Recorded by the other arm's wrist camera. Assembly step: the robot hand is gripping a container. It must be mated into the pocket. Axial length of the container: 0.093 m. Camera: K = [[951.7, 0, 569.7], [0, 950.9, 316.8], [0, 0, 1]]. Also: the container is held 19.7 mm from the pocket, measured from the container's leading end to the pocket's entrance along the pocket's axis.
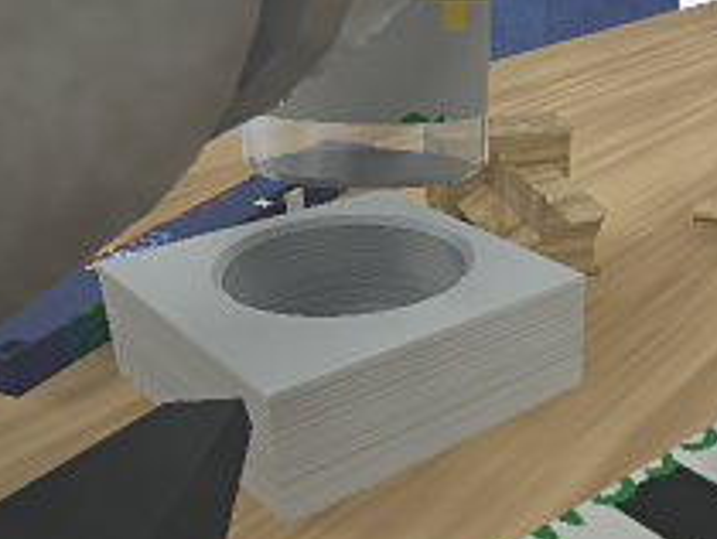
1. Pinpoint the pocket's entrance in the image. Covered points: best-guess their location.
(346, 259)

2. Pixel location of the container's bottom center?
(368, 166)

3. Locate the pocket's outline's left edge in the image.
(221, 267)

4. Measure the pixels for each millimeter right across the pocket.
4.9

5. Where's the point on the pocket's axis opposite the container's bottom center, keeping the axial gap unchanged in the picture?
(338, 169)

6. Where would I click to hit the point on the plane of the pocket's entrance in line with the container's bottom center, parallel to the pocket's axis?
(375, 255)

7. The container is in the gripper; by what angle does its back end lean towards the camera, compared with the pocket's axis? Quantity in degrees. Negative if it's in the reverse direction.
-7

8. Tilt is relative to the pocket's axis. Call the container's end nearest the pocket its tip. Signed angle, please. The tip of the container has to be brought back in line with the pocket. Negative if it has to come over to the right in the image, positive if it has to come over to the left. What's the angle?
-3°
